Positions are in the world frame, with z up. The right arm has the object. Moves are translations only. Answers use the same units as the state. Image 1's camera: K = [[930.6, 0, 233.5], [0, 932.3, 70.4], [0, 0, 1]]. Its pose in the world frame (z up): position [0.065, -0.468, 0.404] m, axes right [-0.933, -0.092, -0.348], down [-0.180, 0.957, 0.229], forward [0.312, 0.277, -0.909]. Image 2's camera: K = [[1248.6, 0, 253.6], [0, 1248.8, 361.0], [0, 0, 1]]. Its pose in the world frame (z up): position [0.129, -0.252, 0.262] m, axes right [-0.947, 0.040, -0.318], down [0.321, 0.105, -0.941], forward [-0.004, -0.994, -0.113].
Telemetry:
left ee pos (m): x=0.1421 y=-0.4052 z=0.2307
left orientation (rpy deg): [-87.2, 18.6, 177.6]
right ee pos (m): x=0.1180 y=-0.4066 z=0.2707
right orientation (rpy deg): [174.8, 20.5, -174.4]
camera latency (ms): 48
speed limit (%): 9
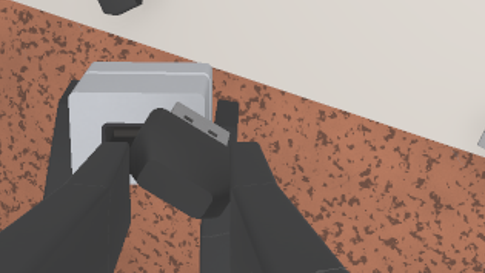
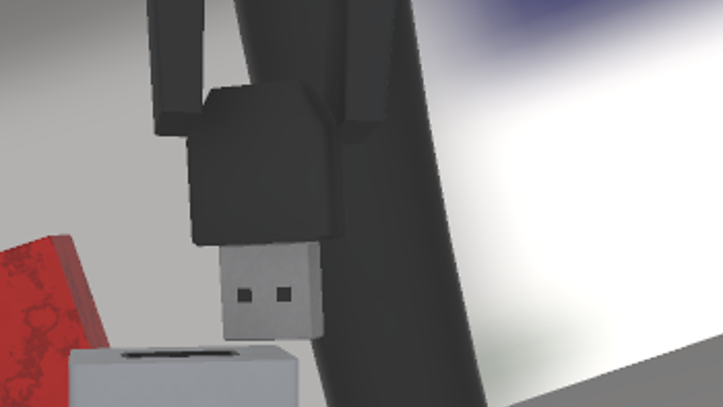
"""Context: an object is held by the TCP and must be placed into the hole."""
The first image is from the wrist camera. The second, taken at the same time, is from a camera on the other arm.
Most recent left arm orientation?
[-87.2, 18.6, 177.6]

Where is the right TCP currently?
x=0.1180 y=-0.4066 z=0.2707
